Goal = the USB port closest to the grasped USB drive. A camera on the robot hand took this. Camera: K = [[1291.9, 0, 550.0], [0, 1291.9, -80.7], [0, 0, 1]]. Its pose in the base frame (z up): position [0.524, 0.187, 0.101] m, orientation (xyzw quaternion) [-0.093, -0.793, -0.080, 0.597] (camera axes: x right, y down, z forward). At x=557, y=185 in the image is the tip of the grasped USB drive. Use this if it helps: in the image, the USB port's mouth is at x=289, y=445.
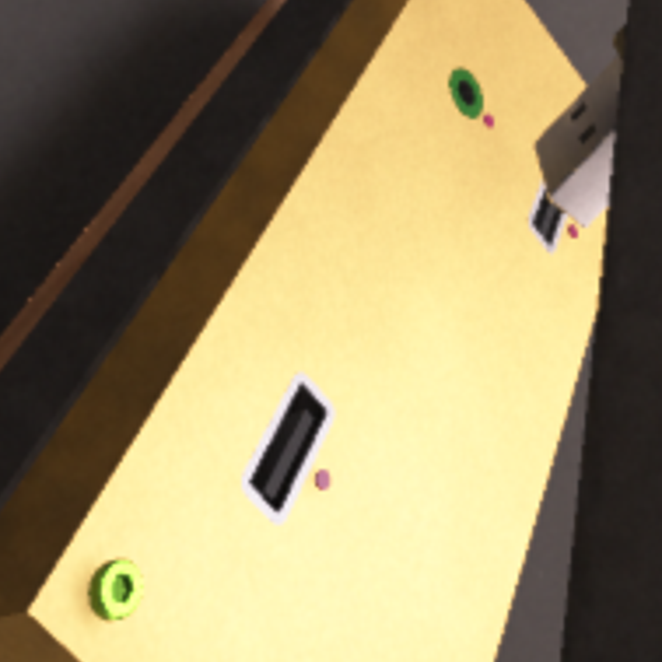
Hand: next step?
Swing the grasped USB drive's tail end 27° down in the image and 16° towards the camera, pivoting on its tip. Move the grasped USB drive 15.1 mm down in the image. Then slide it straight in.
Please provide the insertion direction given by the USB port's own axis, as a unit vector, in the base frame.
[-0.12, 0.44, -0.89]
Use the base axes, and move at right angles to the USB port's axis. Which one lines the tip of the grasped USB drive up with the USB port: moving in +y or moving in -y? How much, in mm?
+y, 12.9 mm
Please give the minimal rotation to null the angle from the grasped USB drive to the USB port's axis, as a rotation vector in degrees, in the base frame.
[-19, 20, 13]
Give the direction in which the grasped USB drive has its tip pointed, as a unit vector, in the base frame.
[0.29, 0.69, -0.67]
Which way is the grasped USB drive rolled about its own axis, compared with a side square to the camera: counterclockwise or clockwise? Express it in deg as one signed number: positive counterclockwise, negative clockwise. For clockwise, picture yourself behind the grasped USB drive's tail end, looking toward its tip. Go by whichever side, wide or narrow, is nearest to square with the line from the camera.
22
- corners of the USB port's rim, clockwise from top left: x=300, y=380, x=328, y=411, x=278, y=516, x=247, y=483
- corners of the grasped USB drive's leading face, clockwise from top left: x=531, y=143, x=566, y=173, x=585, y=231, x=546, y=198
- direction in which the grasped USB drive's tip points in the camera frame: [-0.68, 0.73, 0.08]
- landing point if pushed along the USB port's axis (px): x=251, y=293
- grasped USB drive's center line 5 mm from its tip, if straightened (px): x=603, y=168
